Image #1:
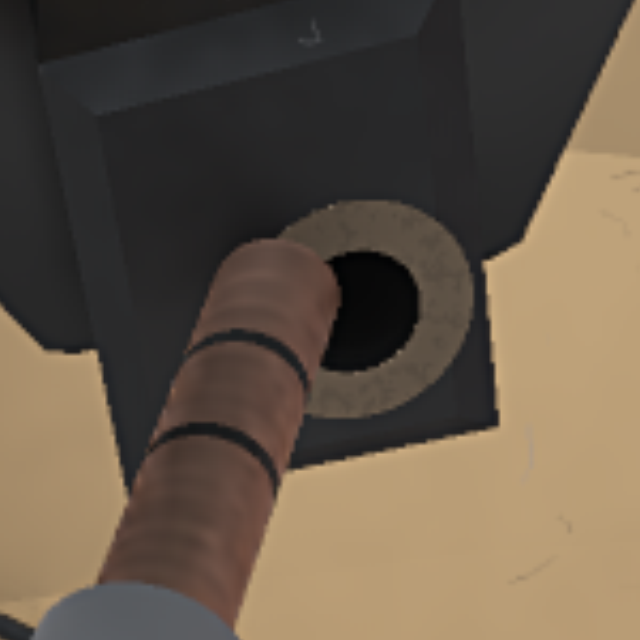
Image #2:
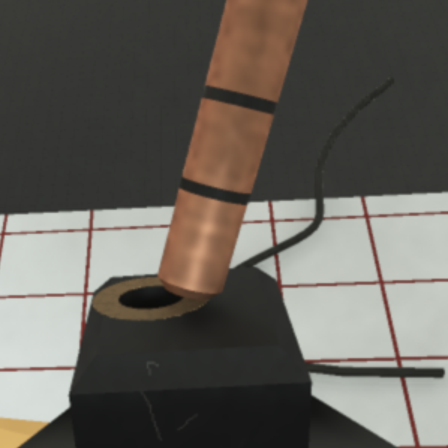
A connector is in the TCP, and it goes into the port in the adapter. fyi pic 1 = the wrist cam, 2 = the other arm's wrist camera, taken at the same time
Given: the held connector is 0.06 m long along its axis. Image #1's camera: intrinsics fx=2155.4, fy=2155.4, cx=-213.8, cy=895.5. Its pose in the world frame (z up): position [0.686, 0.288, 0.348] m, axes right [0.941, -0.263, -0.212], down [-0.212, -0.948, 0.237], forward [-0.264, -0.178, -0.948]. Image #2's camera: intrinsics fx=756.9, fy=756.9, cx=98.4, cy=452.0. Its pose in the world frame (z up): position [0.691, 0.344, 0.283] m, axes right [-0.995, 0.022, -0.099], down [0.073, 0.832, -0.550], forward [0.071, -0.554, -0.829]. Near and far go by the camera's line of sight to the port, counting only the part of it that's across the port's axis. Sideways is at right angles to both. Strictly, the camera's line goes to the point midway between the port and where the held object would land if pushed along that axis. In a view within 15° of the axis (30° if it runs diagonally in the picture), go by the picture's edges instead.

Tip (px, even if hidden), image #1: x=279, y=284
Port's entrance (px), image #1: x=354, y=312
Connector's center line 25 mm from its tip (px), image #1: x=168, y=596
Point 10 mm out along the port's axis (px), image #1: x=380, y=394
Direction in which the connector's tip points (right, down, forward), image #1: [0.33, -0.72, 0.61]
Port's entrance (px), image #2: x=151, y=297
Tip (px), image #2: x=187, y=292
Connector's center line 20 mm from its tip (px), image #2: x=249, y=61
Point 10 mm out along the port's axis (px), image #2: x=144, y=195
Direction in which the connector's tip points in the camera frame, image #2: [-0.21, 0.88, 0.43]
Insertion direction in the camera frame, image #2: [0.10, 0.85, 0.52]
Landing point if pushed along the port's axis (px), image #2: x=187, y=305
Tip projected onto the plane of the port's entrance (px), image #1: x=276, y=274
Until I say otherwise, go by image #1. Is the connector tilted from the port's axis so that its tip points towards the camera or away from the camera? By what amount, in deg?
Towards, 5 degrees
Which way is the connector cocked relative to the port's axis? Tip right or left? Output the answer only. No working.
Right
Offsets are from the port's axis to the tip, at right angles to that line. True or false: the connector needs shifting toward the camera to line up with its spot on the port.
False
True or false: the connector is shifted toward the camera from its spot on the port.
True
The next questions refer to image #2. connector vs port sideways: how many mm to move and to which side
4 mm, left
